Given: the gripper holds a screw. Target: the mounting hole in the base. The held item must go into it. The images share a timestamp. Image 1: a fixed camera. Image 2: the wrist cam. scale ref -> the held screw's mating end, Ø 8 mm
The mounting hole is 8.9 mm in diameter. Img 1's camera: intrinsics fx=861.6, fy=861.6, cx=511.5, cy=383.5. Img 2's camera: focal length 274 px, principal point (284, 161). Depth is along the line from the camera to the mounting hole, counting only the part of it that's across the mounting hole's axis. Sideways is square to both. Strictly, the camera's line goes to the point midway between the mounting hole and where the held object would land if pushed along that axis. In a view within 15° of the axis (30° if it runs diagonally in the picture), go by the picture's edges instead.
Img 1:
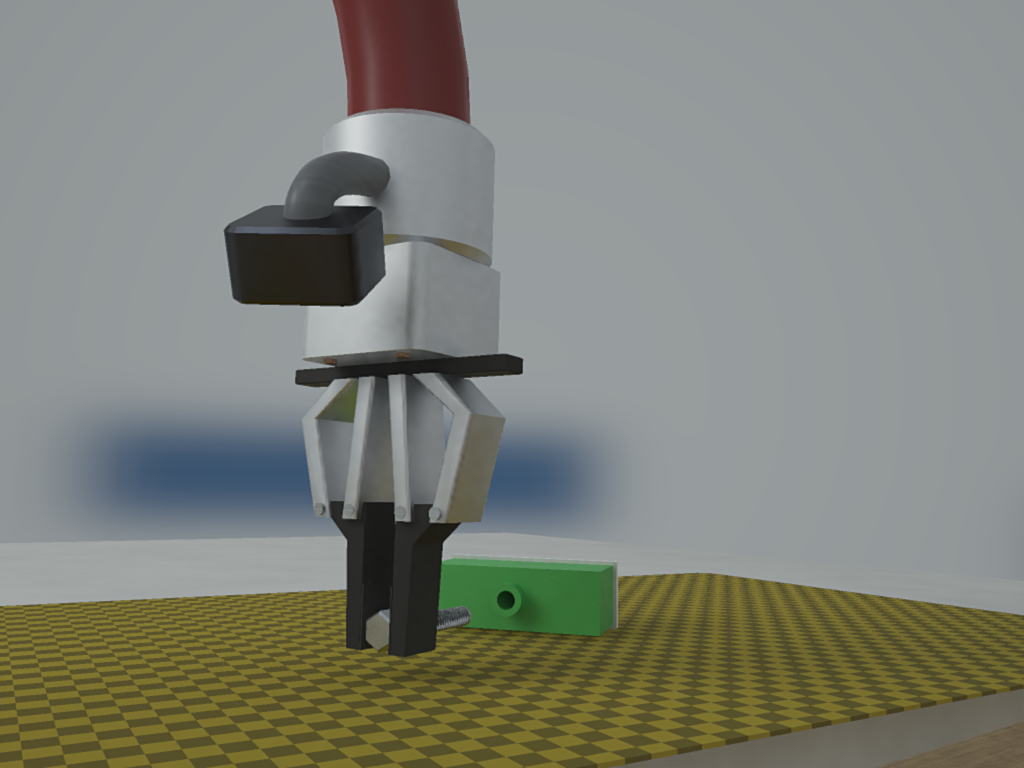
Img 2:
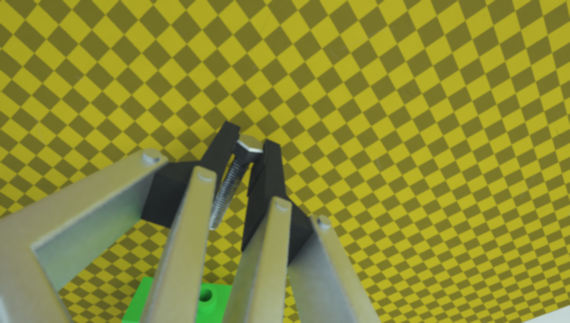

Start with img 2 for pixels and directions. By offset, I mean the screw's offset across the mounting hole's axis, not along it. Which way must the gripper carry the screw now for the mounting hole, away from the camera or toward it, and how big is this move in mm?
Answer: Away from the camera, 0.8 mm.
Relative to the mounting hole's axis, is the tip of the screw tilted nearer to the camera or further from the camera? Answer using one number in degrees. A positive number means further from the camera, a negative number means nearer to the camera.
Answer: +3
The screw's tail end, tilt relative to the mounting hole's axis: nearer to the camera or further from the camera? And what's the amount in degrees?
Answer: 3° nearer
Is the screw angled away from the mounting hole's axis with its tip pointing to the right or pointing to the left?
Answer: left
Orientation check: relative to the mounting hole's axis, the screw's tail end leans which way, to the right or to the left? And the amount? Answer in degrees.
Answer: 16° right
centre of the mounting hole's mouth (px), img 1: (505, 600)
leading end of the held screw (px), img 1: (463, 615)
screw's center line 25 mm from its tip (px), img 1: (425, 623)
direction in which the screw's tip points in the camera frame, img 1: [0.53, 0.12, 0.84]
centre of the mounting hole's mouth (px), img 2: (205, 295)
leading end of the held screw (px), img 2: (210, 224)
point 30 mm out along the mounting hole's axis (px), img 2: (207, 261)
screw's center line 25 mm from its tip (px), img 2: (228, 188)
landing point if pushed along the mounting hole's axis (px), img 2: (204, 296)
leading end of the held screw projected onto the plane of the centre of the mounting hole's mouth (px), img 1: (505, 598)
